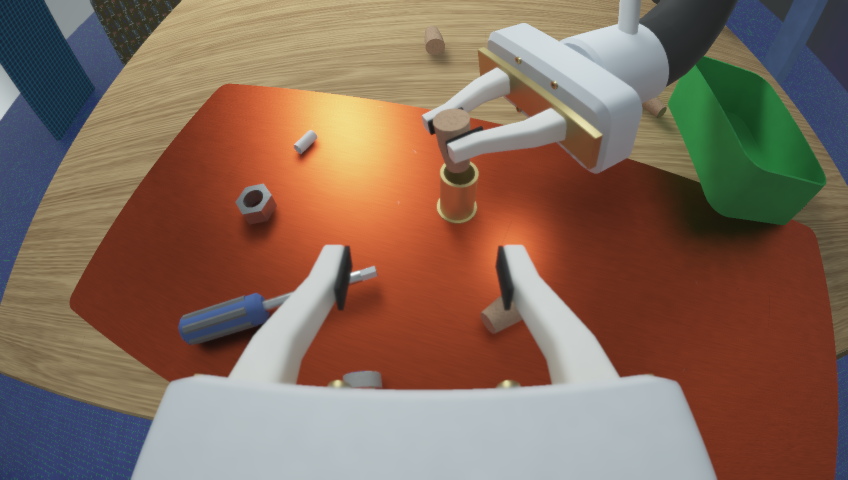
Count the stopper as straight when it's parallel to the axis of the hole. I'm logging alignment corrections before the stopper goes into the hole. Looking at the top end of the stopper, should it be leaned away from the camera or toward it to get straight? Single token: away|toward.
toward
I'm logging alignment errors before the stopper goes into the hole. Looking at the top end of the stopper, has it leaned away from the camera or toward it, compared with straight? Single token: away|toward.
away
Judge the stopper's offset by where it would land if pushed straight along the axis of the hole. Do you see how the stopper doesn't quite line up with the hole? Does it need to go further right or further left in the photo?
It needs to go further right.
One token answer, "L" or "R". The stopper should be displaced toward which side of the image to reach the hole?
R
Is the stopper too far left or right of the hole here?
left
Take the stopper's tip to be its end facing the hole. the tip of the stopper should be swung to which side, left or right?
left
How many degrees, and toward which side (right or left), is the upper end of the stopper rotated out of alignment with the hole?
8.4° to the left
